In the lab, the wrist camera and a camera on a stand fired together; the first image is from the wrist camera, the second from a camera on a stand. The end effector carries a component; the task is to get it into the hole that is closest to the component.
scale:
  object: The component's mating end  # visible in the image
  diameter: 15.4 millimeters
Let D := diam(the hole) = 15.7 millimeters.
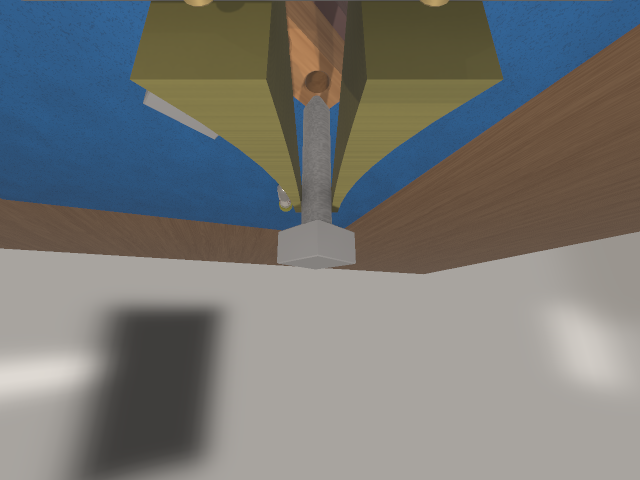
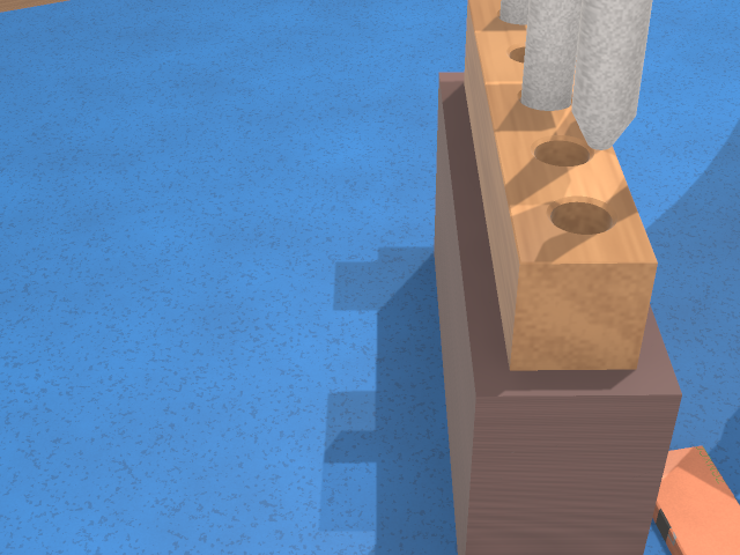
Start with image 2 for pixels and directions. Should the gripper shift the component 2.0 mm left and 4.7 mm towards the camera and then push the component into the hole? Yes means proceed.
Yes. It's already straight, so go ahead.
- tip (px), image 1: (316, 99)
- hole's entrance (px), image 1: (317, 83)
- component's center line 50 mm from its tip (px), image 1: (316, 174)
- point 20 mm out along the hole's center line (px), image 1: (317, 108)
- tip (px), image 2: (599, 144)
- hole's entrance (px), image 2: (581, 214)
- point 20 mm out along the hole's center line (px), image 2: (591, 146)
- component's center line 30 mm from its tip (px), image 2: (613, 30)
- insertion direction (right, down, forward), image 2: [0.02, 0.80, 0.60]
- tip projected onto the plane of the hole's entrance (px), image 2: (590, 205)
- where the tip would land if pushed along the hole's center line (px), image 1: (316, 76)

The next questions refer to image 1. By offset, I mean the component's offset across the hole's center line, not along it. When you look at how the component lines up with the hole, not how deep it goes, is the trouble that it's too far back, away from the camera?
No

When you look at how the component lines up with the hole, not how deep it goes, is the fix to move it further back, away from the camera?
Yes
